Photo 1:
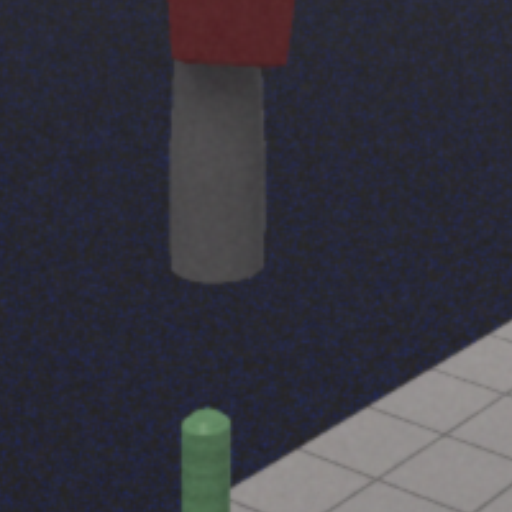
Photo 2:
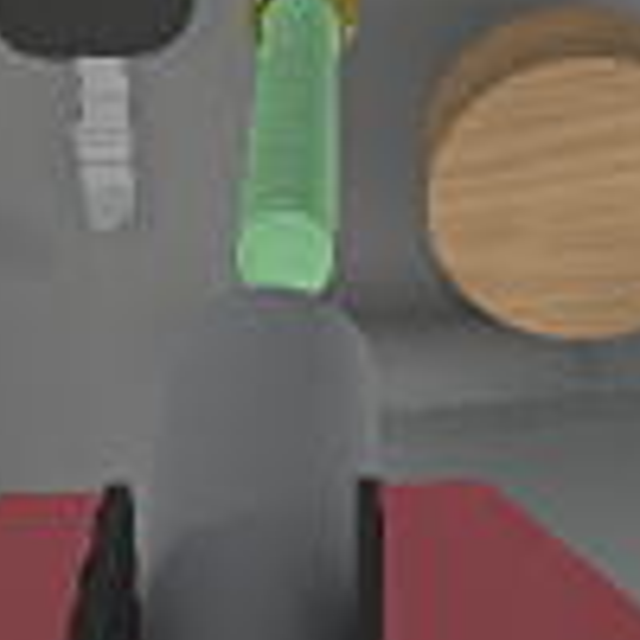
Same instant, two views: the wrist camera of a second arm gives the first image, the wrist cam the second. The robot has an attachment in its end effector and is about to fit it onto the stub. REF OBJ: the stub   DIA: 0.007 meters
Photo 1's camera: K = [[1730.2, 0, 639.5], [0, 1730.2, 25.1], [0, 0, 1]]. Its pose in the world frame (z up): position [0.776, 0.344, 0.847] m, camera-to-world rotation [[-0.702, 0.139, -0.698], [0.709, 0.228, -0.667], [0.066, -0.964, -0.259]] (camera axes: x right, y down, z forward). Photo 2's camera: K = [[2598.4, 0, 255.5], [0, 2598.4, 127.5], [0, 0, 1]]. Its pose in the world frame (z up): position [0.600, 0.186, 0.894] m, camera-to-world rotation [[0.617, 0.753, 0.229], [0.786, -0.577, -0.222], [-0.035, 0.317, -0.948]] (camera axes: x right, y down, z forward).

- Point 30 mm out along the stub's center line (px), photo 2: [272, 446]
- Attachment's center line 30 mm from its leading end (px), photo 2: [254, 619]
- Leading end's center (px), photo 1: [217, 266]
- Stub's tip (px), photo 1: [206, 415]
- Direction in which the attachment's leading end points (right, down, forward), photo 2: [0.03, -0.32, 0.95]
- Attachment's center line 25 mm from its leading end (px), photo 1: [217, 101]
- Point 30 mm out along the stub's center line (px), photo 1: [206, 225]
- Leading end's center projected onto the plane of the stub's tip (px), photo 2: [280, 243]
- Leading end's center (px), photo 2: [271, 379]
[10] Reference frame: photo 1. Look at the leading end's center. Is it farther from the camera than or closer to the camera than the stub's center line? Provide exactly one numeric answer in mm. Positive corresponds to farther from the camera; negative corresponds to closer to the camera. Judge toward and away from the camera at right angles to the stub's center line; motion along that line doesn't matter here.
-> +0.1
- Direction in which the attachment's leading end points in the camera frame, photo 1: [-0.06, 0.96, 0.26]
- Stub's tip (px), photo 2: [284, 264]
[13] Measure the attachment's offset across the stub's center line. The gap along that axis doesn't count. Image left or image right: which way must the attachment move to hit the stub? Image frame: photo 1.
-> Image left
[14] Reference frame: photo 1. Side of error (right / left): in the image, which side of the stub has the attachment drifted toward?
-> Right
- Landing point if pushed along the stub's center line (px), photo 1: [217, 414]
